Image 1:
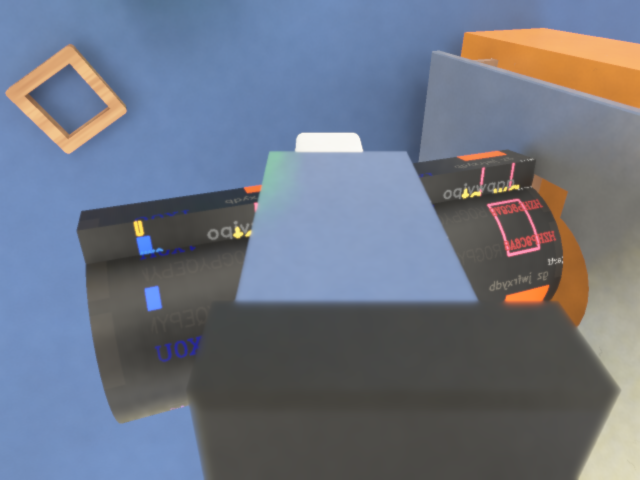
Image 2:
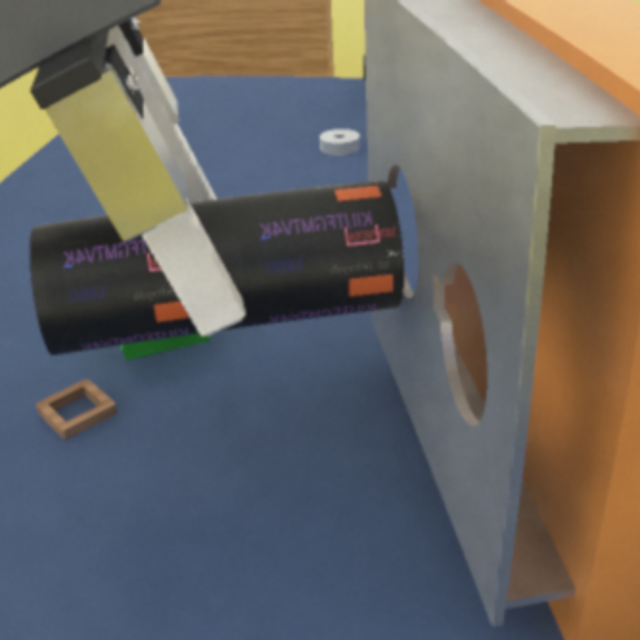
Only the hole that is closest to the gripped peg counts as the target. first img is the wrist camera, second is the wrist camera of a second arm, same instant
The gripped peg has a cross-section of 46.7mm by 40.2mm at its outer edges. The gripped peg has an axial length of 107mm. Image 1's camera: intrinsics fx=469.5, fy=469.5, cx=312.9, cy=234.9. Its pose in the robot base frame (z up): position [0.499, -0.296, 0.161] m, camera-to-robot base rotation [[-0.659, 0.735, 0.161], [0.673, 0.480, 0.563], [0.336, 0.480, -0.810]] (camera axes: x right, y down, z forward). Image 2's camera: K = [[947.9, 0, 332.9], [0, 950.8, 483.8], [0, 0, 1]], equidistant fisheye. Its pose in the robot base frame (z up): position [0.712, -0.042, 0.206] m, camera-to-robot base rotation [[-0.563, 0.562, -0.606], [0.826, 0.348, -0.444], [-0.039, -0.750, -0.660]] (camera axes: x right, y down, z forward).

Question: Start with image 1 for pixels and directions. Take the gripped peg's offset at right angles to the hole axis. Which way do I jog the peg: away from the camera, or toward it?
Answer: toward

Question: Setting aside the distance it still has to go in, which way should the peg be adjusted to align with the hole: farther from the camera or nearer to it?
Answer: Nearer

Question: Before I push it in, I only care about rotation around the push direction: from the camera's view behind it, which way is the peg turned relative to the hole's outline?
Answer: Counterclockwise
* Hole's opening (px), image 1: (526, 269)
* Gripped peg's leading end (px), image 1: (506, 244)
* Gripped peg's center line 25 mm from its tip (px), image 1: (430, 260)
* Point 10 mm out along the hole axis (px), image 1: (496, 276)
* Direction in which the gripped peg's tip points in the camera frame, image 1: [0.94, -0.17, 0.29]
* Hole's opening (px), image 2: (401, 231)
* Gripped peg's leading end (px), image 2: (389, 244)
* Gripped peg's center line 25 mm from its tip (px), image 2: (309, 253)
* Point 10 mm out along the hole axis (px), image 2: (369, 234)
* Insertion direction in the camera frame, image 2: [0.98, -0.14, 0.11]
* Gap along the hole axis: 2.7 mm
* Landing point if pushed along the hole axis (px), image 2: (397, 243)
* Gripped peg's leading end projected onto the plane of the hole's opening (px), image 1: (514, 242)
